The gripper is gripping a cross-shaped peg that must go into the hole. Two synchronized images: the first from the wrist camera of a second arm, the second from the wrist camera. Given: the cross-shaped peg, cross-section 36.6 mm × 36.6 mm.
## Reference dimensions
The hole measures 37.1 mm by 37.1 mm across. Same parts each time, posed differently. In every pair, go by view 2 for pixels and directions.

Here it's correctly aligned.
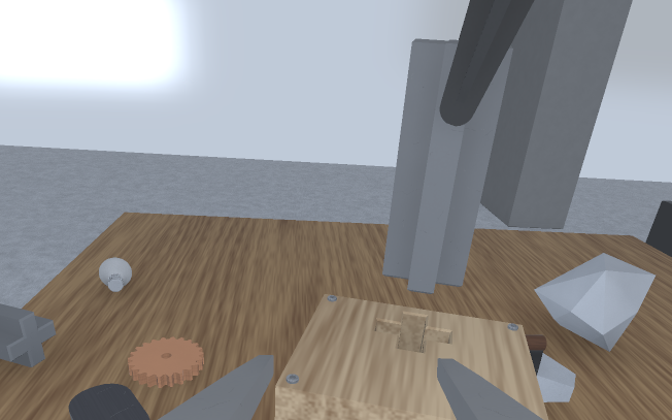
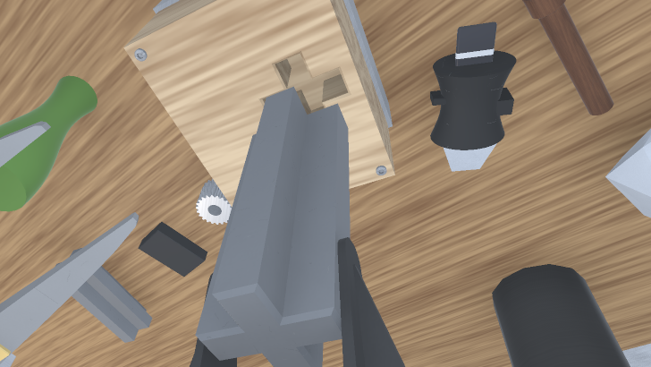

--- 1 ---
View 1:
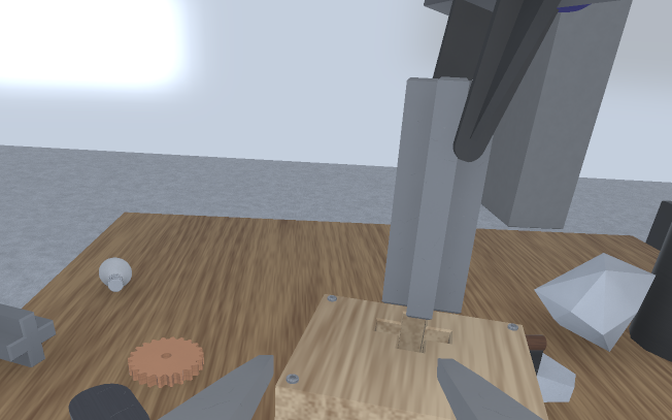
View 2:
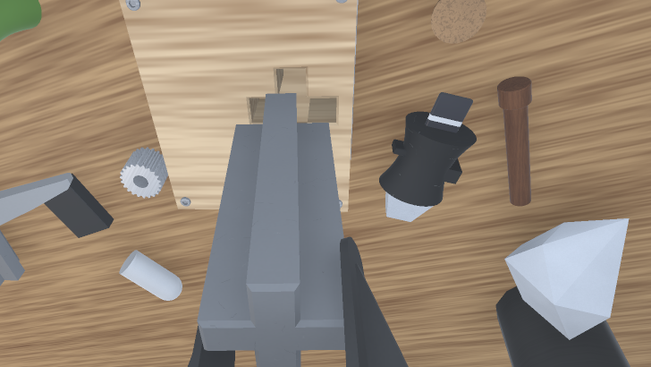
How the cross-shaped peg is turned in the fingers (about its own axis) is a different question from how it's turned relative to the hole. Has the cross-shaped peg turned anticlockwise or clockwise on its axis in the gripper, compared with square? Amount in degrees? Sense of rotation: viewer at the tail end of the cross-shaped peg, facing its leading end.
23° clockwise
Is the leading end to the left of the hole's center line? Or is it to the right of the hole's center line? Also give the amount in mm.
2 mm left
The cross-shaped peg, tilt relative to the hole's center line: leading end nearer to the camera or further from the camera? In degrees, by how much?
2° further
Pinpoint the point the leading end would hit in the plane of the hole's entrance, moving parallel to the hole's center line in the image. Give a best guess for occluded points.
(286, 115)

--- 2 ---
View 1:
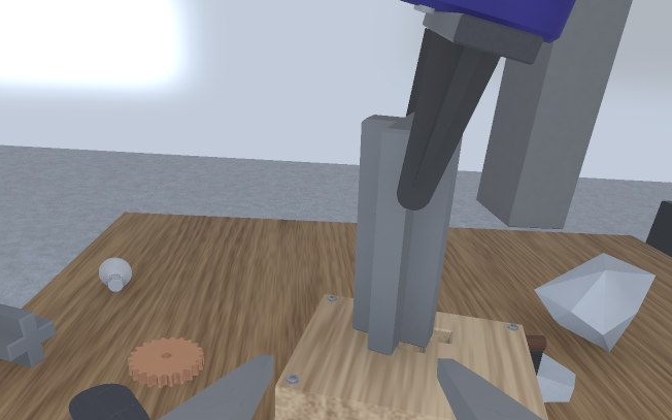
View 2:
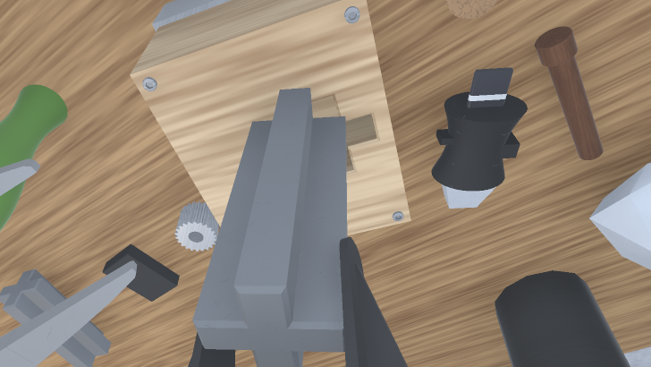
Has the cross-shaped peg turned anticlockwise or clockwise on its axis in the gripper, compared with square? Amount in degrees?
19° clockwise
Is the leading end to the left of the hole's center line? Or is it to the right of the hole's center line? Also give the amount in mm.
12 mm left
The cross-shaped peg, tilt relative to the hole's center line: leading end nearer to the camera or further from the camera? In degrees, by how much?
1° further
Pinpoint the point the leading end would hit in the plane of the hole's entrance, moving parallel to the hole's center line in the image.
(299, 127)

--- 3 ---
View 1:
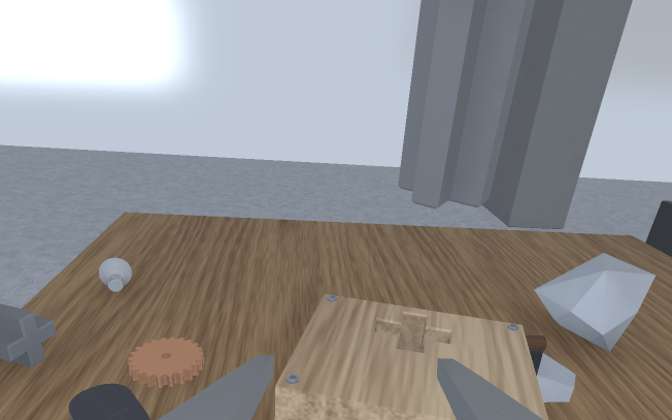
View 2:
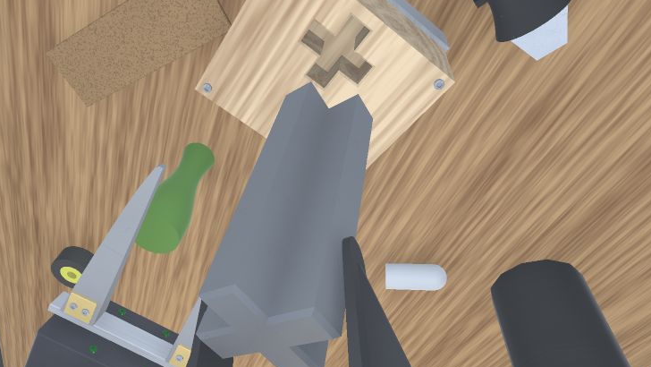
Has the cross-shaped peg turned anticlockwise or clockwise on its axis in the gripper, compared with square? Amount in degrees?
10° anticlockwise
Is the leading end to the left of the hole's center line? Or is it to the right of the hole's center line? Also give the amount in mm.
1 mm right
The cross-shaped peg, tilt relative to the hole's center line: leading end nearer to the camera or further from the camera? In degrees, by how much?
5° nearer
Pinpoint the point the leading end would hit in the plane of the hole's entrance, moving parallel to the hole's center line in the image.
(336, 62)

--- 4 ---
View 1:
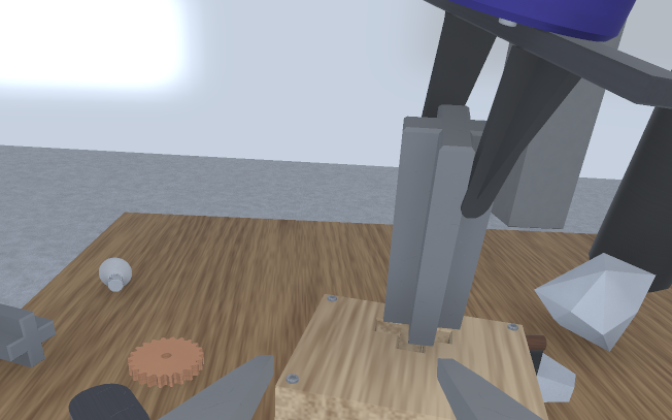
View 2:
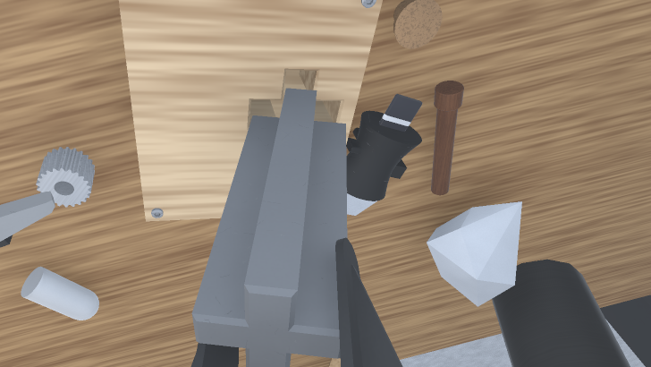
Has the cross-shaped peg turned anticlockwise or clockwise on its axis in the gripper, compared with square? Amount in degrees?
28° clockwise
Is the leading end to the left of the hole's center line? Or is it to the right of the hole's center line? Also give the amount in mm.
1 mm left
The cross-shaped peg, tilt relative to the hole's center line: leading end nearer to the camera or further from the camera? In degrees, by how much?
8° further
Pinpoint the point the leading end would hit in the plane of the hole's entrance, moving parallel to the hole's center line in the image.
(294, 121)
